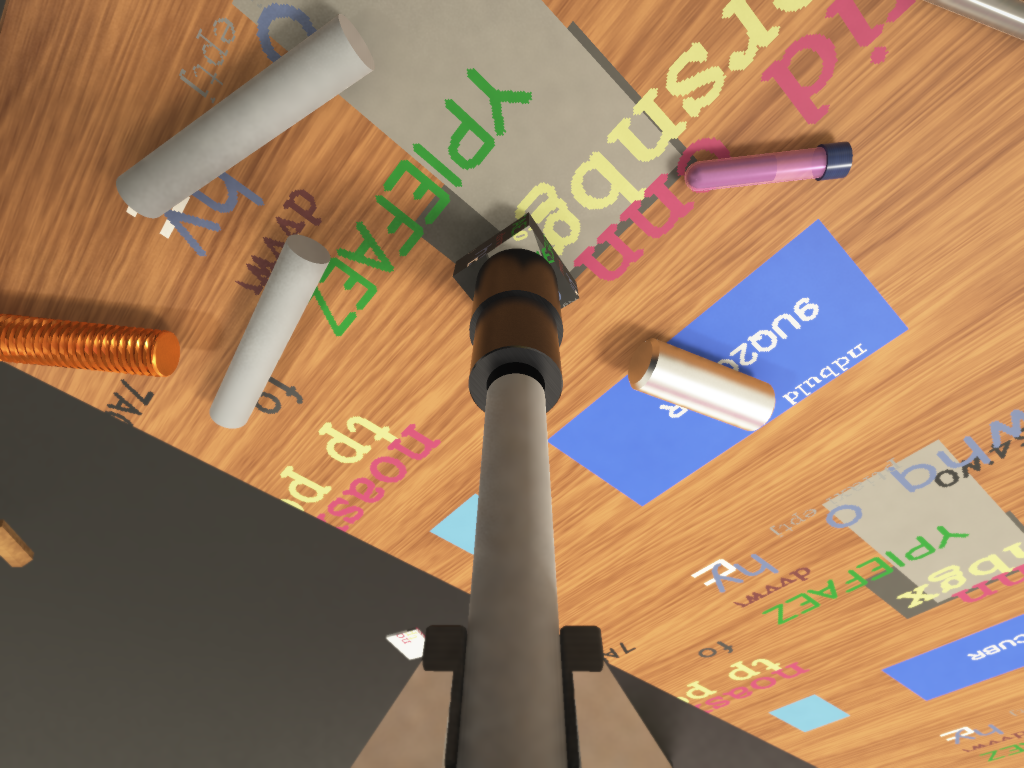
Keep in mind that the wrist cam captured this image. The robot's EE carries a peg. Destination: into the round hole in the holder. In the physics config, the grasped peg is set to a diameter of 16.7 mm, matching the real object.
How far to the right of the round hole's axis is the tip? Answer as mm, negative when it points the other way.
0.1
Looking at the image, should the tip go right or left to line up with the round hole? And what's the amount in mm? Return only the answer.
0.1 mm left
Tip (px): (515, 397)
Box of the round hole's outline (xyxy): [486, 362, 544, 409]
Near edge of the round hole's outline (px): (515, 362)
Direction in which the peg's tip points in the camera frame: [0.00, -0.59, 0.81]
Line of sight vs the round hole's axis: 36 degrees
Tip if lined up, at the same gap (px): (515, 395)
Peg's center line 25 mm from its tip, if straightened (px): (515, 458)
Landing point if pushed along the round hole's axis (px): (515, 388)
